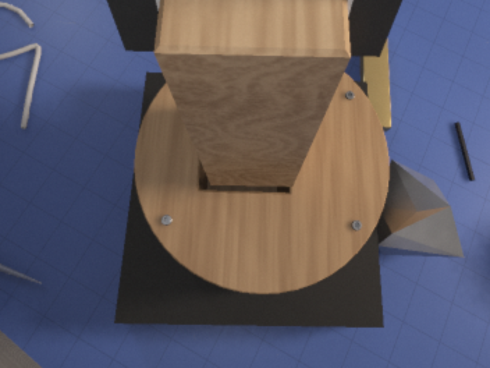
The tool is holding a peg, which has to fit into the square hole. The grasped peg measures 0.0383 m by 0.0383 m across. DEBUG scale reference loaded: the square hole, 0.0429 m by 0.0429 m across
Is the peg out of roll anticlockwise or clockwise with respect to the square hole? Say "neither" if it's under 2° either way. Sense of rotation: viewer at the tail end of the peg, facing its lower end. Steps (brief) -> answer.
Across its lower end, its midline runs from (215,145) to (289,147)
Matched to the square hole, that would run from (215,145) to (289,147)
So it's rolled about 0°
Answer: neither
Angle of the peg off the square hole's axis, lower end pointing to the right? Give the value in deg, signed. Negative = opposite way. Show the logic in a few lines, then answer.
Lower end at (252,146)
50 mm back along its center line: (253,113)
If it were straight, that would be at (258,113)
The difference has a component of 5.0 px to the left
At about 2.57 px/mm, that's 5.0 / 2.57 = 1.9 mm
Its tail end leans asin(1.9 / 50) = 2° that way, so its lower end points to the right
Answer: +2
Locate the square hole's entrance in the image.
(245,146)
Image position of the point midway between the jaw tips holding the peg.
(254,16)
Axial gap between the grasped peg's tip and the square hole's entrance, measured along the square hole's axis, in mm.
Hard to tell from nearly end-on: probably 0 to 18 mm. A side view would help.
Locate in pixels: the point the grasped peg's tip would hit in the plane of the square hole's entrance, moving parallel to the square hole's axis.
(252,146)
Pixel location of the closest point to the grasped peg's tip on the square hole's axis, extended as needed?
(245,145)
